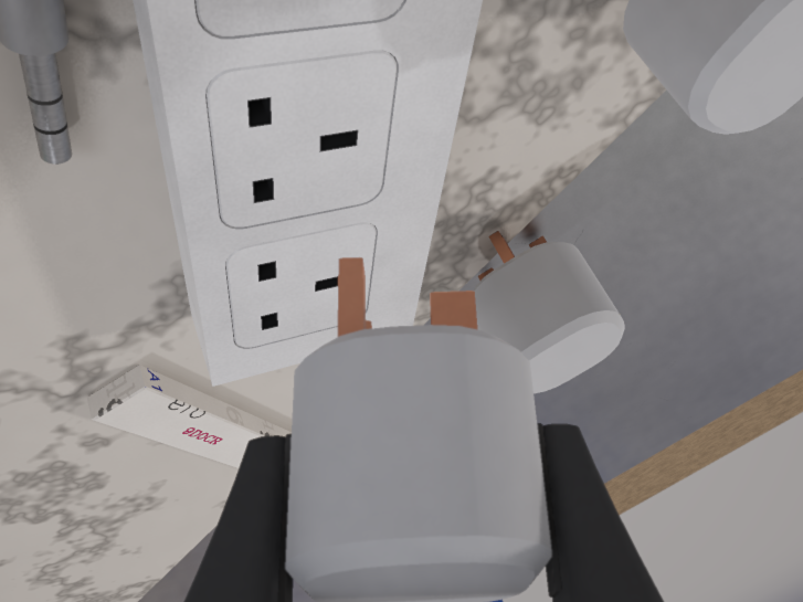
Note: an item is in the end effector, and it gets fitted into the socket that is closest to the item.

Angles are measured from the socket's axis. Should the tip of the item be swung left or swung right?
It should be swung left.

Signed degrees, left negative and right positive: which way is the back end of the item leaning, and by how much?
-20°

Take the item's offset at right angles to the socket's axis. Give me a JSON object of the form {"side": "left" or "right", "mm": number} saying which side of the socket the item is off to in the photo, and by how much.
{"side": "right", "mm": 6}

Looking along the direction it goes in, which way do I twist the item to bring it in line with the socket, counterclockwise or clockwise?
Twist it 9° clockwise.

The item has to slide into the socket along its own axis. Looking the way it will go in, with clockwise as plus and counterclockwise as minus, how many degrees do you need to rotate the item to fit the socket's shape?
+9°

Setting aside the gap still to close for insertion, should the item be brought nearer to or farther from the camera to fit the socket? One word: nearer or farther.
farther
